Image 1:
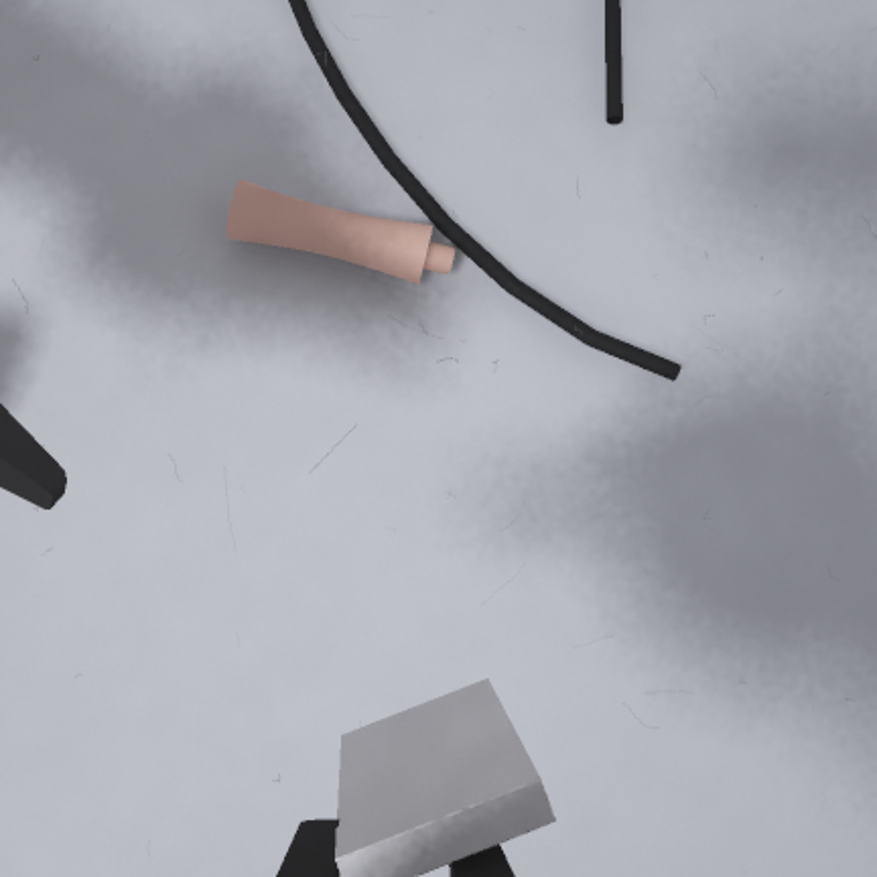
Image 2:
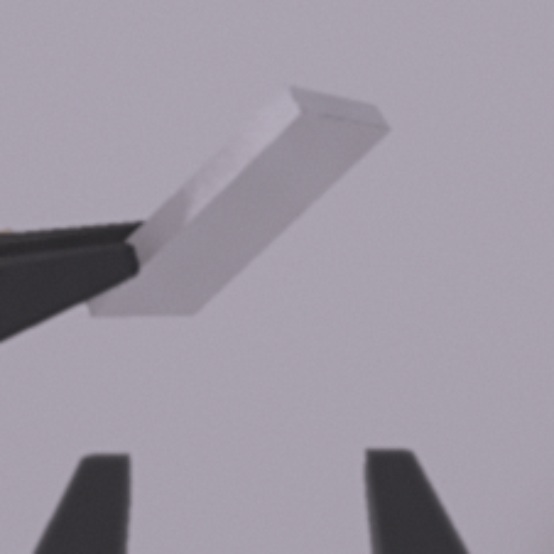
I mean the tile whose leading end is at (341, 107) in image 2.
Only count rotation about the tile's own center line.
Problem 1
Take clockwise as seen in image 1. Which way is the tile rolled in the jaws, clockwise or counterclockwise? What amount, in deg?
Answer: Counterclockwise, 20 deg

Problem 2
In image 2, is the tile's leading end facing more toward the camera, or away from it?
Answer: Toward

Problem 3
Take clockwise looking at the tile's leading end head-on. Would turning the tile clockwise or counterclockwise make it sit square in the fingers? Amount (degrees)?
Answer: Counterclockwise, 20 deg

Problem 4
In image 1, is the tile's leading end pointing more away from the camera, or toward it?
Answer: Away

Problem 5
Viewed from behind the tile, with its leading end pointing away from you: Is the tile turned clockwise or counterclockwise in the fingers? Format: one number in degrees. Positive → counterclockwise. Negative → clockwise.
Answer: 20
